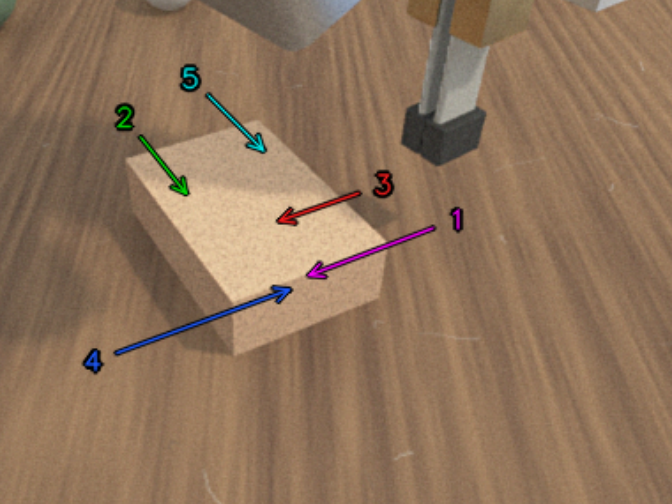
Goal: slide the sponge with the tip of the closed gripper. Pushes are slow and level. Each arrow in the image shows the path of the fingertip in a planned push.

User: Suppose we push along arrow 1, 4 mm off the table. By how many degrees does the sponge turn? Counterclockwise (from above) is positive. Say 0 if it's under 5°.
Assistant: -23
